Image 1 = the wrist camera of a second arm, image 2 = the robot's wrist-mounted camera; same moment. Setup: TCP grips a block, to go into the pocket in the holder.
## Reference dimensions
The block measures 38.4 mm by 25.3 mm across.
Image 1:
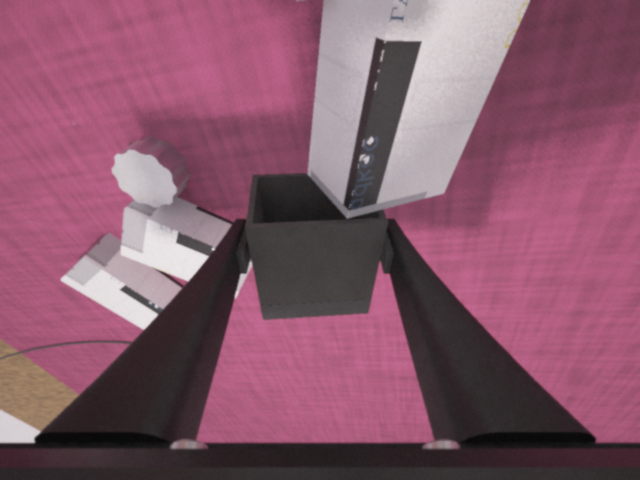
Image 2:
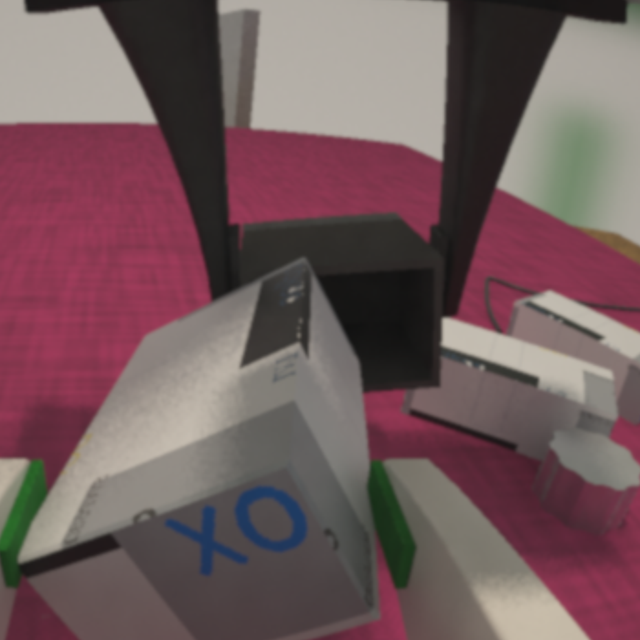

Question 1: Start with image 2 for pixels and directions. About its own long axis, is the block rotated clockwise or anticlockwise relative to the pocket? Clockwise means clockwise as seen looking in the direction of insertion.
anticlockwise

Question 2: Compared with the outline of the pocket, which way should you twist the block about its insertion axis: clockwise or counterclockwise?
Twist it clockwise.

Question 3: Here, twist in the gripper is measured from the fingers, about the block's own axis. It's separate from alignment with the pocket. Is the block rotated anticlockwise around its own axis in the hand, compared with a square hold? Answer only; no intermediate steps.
yes

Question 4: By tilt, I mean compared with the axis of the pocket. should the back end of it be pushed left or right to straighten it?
right

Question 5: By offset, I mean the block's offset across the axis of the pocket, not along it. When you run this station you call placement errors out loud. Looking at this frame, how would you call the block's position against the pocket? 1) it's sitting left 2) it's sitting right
1

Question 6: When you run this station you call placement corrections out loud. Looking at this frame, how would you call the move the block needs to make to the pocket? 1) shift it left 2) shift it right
2
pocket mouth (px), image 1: (314, 196)
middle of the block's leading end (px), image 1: (375, 185)
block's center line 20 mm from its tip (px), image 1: (390, 126)
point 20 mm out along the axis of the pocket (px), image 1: (314, 139)
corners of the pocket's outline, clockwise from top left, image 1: (257, 177), (364, 173), (380, 218), (252, 223)
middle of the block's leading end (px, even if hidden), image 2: (251, 346)
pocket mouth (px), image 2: (346, 331)
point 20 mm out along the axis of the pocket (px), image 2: (359, 370)
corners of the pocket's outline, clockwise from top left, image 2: (249, 280), (434, 267), (432, 380), (260, 393)
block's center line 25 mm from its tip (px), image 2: (238, 402)
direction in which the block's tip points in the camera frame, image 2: [0.18, -0.47, 0.86]
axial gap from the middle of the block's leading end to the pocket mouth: 3 mm
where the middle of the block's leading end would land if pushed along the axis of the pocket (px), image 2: (251, 340)
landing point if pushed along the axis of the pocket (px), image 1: (373, 193)

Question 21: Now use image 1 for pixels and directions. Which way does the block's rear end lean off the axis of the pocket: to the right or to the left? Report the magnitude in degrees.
5° right
